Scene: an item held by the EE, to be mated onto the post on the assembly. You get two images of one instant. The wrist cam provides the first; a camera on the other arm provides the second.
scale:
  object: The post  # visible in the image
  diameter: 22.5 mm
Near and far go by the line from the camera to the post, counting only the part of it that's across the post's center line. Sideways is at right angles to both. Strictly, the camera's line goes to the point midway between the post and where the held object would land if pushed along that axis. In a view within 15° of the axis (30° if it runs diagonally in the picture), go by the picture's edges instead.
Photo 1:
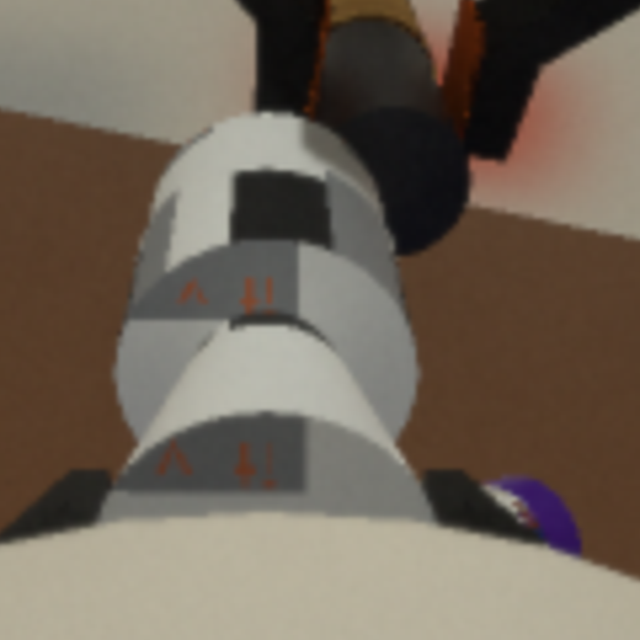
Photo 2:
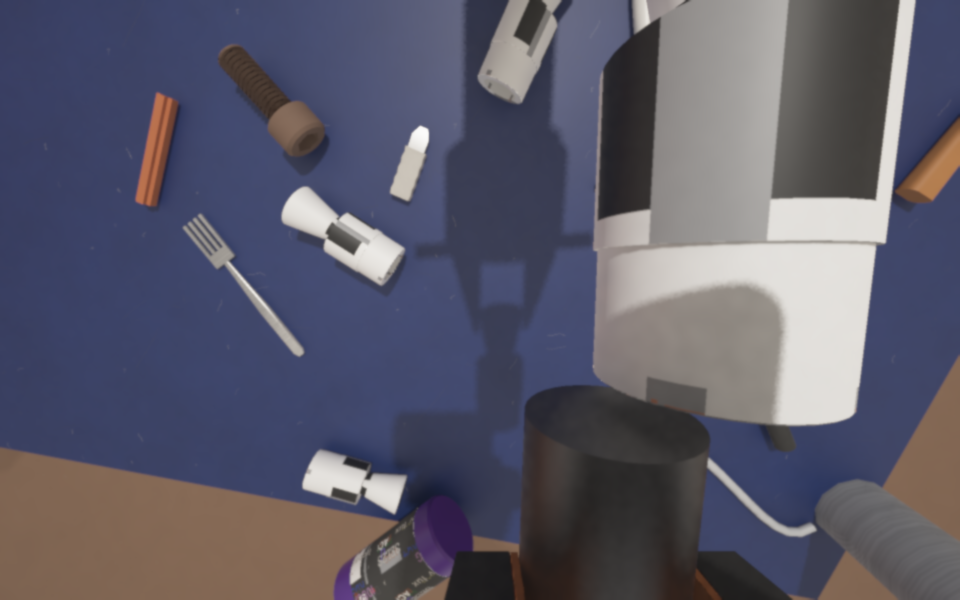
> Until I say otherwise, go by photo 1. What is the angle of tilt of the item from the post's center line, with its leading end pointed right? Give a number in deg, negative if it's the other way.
-0.5
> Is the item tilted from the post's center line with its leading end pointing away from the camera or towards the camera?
towards
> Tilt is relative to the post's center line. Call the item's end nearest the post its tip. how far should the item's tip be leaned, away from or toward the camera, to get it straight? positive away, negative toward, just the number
+1.7°
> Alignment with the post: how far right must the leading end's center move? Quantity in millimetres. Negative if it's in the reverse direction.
17.9
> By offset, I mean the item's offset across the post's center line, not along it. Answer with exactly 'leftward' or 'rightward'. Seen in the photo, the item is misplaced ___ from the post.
leftward
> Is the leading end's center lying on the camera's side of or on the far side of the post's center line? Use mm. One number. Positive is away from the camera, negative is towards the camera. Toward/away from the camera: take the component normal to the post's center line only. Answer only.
2.9
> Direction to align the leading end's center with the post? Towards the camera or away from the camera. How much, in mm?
2.9 mm towards
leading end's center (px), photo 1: [266, 221]
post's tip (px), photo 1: [392, 183]
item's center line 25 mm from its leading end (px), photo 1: [266, 299]
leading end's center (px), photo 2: [703, 380]
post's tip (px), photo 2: [609, 415]
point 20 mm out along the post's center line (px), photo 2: [620, 263]
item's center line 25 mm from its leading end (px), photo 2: [715, 211]
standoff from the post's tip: 2.6 mm
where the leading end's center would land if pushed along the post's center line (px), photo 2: [701, 396]
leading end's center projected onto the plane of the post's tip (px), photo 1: [266, 214]
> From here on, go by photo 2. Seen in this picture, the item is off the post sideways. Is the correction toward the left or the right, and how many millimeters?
Toward the left, 11.2 mm
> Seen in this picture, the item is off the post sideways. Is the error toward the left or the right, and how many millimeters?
Toward the right, 11.2 mm
